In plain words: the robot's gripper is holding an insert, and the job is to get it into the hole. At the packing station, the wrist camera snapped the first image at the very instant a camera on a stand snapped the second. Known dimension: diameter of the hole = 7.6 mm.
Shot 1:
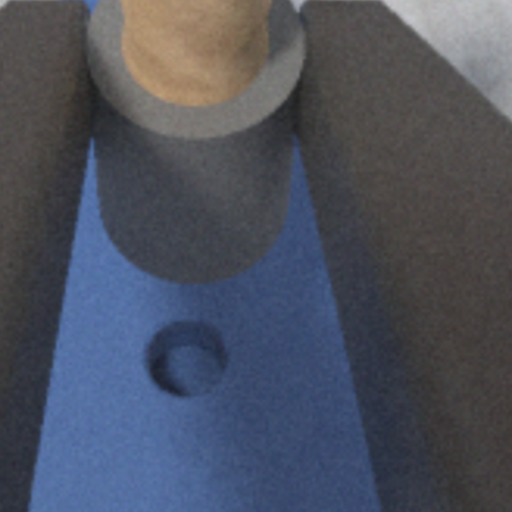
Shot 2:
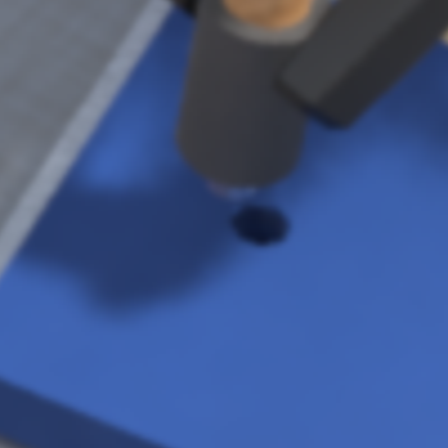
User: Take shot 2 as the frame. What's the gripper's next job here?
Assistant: Move the insert 5 mm to the right and 5 mm away from the viewer. Then slide it straight in.
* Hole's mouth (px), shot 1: [186, 356]
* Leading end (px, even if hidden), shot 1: [192, 230]
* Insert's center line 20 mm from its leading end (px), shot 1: [194, 122]
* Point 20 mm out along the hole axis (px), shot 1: [187, 265]
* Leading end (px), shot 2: [230, 180]
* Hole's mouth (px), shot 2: [260, 223]
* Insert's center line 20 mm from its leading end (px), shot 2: [252, 70]
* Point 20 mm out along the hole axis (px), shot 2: [281, 116]
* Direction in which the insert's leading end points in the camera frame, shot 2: [-0.12, 0.82, 0.55]
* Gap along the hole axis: 12 mm
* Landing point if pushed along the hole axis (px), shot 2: [218, 243]
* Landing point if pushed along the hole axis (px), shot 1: [191, 285]

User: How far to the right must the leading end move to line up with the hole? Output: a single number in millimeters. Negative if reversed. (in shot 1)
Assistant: 0
